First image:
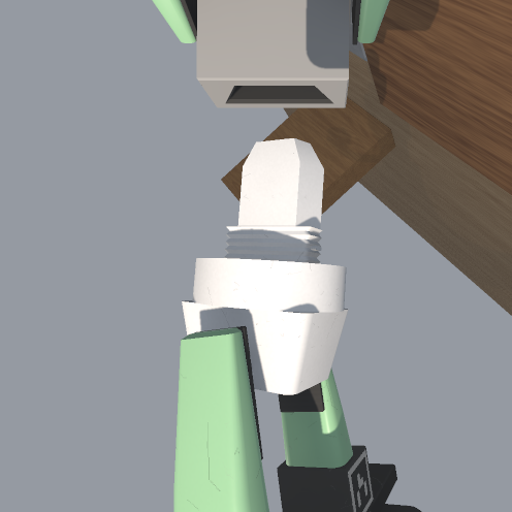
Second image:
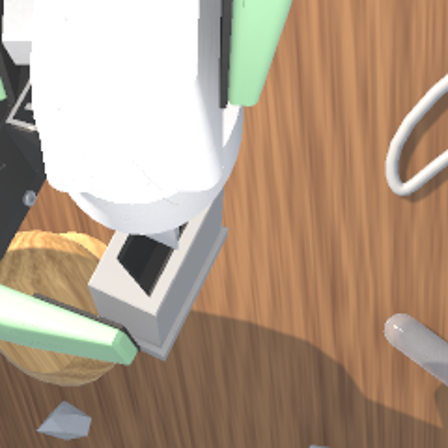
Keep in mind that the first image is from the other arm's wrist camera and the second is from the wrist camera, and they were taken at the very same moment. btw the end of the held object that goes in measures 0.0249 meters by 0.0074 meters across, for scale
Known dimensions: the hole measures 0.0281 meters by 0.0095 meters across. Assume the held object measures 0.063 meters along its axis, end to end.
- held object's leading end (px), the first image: (279,143)
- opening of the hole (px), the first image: (277,95)
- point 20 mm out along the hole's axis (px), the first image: (277,168)
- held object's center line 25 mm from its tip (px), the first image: (273,232)
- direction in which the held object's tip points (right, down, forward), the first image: [0.06, -1.00, 0.08]
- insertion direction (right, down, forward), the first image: [0.00, -1.00, 0.03]
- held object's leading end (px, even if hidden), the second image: (165,209)
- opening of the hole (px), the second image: (156,231)
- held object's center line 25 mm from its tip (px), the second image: (151,147)
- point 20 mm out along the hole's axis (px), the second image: (151,186)
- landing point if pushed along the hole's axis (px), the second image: (167,235)
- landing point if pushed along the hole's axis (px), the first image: (279,99)

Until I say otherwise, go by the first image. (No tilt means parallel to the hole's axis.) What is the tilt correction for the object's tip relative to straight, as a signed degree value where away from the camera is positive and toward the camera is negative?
-1.9°

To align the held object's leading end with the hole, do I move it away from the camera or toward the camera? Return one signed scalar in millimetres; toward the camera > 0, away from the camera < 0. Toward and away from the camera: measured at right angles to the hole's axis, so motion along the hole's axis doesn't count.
3

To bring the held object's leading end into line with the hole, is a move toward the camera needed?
yes

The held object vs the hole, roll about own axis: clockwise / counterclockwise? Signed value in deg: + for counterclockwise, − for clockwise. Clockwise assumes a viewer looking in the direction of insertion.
24.3

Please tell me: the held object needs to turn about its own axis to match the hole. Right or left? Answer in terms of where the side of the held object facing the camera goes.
right

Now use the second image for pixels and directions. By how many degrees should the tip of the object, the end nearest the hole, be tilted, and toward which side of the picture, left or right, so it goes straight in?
3.8° to the left

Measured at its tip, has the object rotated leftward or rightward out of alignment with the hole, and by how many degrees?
Rightward, 3.8°

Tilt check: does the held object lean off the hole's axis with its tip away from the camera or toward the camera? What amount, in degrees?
away, 1.7°

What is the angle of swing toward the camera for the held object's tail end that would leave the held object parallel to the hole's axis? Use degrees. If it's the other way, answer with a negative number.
-1.7
